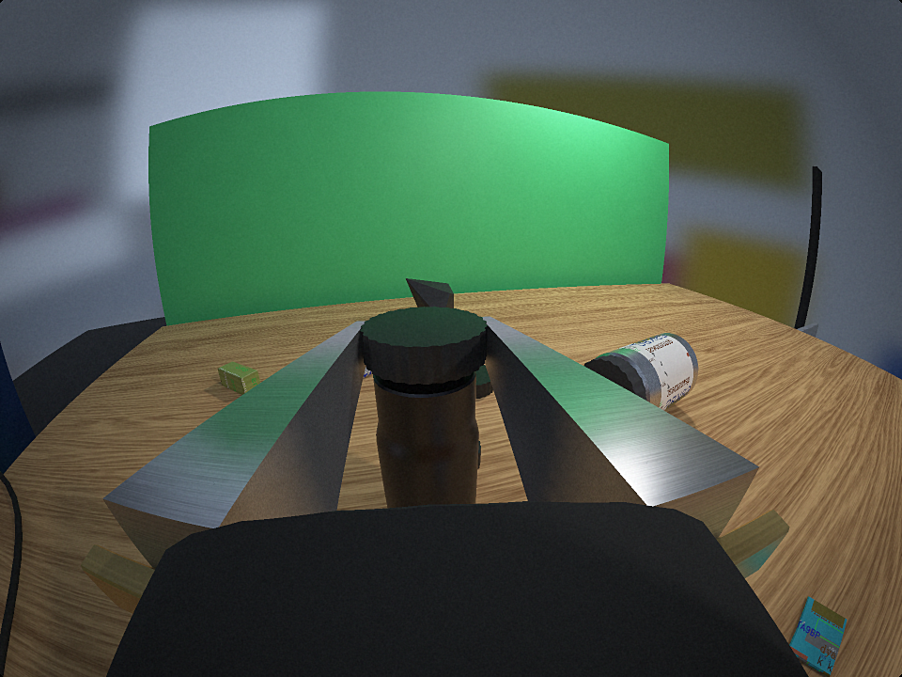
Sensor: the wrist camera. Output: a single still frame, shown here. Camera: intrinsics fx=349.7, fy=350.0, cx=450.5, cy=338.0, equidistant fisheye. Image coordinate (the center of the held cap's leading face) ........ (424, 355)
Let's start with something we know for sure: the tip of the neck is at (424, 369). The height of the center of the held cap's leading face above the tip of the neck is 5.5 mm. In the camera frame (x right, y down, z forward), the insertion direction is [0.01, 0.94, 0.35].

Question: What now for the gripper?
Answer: It's lined up and straight, so slide it straight on.
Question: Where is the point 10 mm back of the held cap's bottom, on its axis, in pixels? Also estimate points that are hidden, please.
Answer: (423, 330)
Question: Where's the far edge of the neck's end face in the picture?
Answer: (423, 350)
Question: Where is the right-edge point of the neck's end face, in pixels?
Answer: (473, 367)
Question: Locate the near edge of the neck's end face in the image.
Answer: (425, 394)
